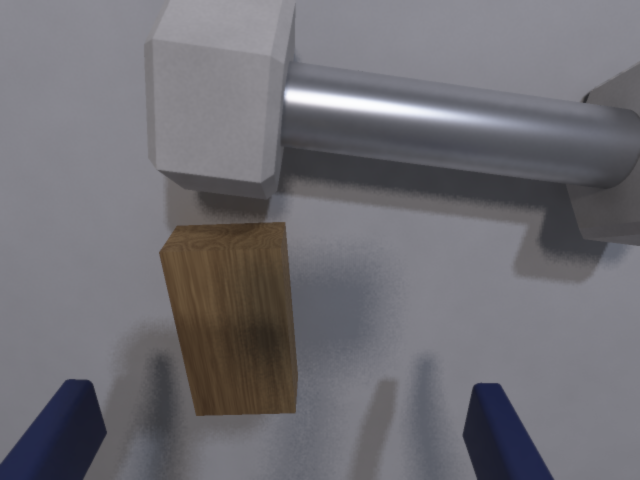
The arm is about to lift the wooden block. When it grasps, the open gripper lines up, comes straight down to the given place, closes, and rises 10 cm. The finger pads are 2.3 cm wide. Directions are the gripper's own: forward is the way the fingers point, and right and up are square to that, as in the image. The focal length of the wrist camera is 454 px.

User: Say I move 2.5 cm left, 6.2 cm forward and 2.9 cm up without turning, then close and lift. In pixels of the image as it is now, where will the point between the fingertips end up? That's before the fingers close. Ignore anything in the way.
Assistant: (228, 228)

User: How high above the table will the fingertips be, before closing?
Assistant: 0.5 cm

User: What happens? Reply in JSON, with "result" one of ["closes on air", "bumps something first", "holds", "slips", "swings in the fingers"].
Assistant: {"result": "holds"}
